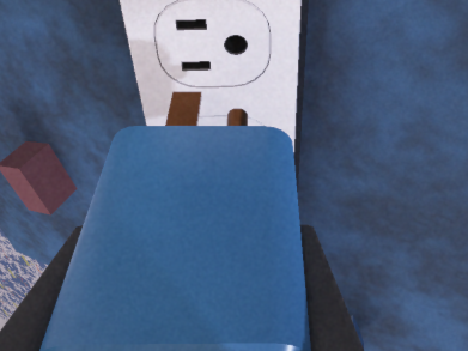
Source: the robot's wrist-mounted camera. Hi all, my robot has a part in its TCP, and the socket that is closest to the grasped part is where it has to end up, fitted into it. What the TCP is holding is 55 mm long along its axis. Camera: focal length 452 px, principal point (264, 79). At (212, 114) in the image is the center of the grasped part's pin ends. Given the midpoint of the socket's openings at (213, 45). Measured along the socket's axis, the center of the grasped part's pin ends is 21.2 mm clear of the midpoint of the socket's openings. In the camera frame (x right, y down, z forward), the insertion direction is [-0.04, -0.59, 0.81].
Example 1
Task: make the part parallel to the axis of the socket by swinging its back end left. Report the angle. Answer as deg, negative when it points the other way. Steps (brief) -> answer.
Tip at (212, 114)
30 mm back along its center line: (199, 227)
If it were straight, that would be at (203, 224)
The difference has a component of 3.6 px left
At about 5.64 px/mm, that's 3.6 / 5.64 = 0.6 mm
Its back end leans asin(0.6 / 30) = 1° that way, so its tip points right
Final answer: -1
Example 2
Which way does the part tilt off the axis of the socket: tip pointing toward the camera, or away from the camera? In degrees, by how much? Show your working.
Tip at (212, 114)
30 mm back along its center line: (199, 227)
If it were straight, that would be at (203, 224)
The difference has a component of 3.4 px away from the camera
At about 3.45 px/mm, that's 3.4 / 3.45 = 1.0 mm
Its back end leans asin(1.0 / 30) = 2° that way, so its tip points toward the camera
Final answer: toward, 2°
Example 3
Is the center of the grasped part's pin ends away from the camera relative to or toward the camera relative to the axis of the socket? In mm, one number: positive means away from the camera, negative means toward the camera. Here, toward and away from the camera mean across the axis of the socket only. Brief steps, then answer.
Tip at (212, 114), socket at (213, 45)
Gap along the axis ≈ 21.2 mm
Pushed straight in, it lands at (216, 62)
Its miss has a component of 16.9 px away from the camera
Scale that way ≈ 3.15 px/mm
Offset = 16.9 / 3.15 = 5.4 mm
Final answer: +5.4
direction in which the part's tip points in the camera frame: [-0.01, -0.61, 0.79]
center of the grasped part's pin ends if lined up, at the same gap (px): (208, 95)
